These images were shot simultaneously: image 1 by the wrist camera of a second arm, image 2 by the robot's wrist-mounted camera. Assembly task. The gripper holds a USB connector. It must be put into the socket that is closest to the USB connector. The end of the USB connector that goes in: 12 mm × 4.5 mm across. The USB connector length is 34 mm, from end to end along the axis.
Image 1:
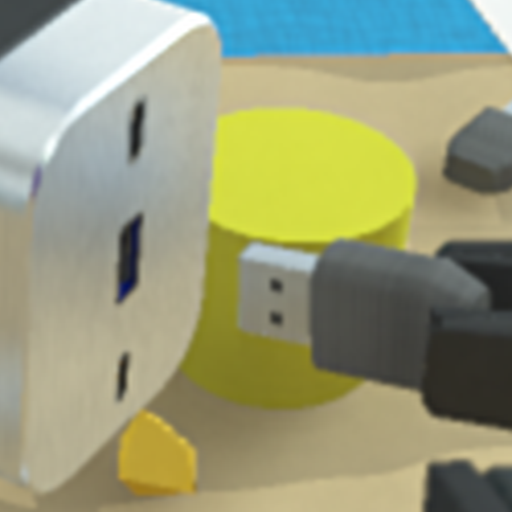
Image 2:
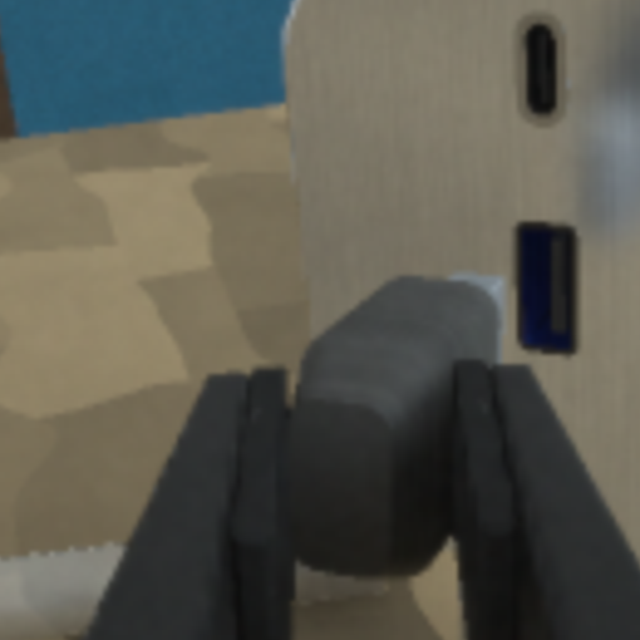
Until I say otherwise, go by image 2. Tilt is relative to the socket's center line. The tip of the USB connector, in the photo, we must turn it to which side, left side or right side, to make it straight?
right

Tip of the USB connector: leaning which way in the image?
Left

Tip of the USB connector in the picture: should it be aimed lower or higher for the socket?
higher

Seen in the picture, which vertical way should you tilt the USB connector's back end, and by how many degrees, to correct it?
Down, 8°

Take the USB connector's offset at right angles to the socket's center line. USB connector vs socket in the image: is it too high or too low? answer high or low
high

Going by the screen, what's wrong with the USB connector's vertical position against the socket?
It's high
